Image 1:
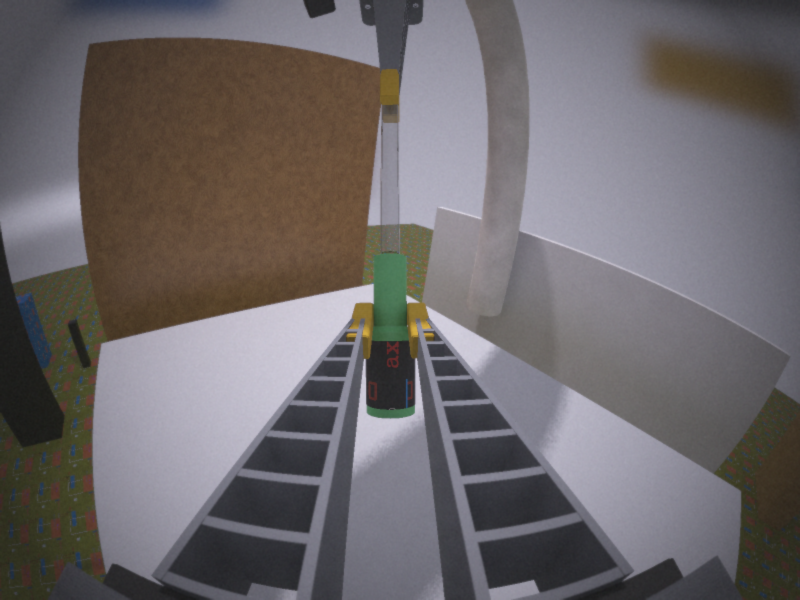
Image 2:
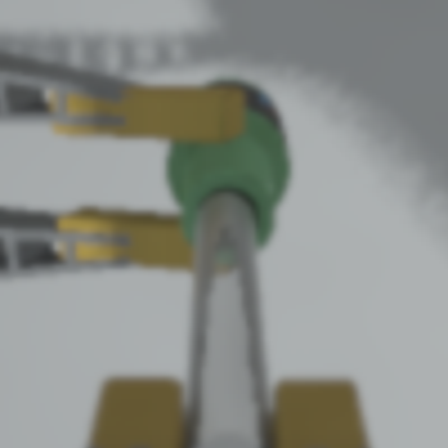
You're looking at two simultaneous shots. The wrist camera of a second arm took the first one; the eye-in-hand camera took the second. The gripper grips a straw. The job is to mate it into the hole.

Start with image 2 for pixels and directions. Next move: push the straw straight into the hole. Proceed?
Yes. It's lined up and straight, so slide it straight in.
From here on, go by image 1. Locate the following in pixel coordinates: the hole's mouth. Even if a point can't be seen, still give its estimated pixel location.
(389, 256)
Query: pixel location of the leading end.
(390, 253)
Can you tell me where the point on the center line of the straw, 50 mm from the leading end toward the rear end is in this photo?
(389, 156)
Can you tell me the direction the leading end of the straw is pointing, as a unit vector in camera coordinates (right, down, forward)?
[0.01, 1.00, -0.06]
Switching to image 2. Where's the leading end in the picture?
(225, 221)
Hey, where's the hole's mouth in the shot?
(228, 218)
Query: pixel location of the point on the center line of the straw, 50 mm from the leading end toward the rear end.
(226, 324)
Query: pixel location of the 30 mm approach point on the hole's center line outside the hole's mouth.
(228, 273)
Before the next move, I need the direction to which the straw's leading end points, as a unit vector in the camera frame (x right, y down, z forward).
[-0.05, -0.33, 0.94]
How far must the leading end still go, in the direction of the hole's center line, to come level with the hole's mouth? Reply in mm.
1.4 mm
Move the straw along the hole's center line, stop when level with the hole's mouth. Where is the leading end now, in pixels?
(225, 218)
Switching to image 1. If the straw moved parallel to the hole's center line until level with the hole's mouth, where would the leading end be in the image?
(390, 256)
